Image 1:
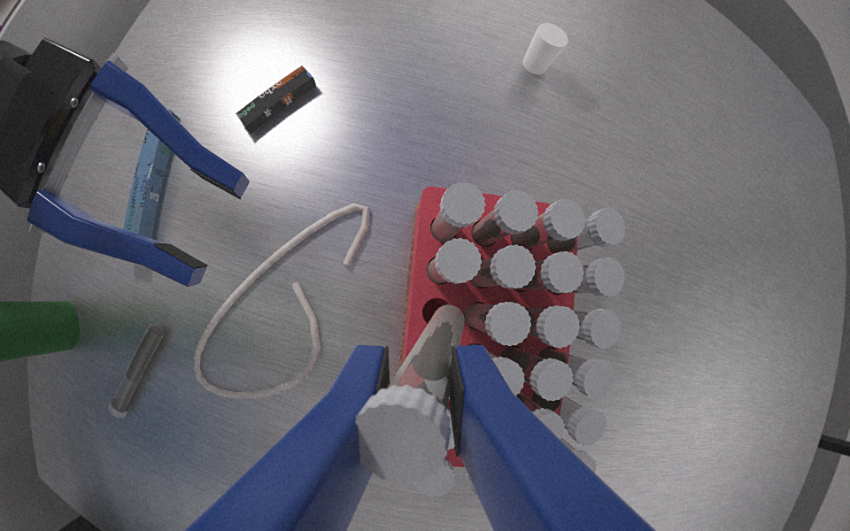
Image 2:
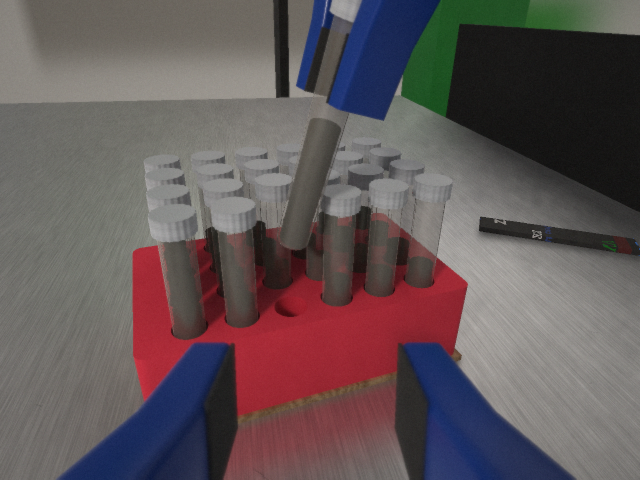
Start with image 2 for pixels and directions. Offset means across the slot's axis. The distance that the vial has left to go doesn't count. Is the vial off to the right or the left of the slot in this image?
The right
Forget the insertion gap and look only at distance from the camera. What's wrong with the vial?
Too far from the camera.
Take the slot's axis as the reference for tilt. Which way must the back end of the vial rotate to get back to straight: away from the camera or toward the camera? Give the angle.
Away from the camera, 10°
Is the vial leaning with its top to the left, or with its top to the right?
Top to the right
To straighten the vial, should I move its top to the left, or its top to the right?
Top to the left
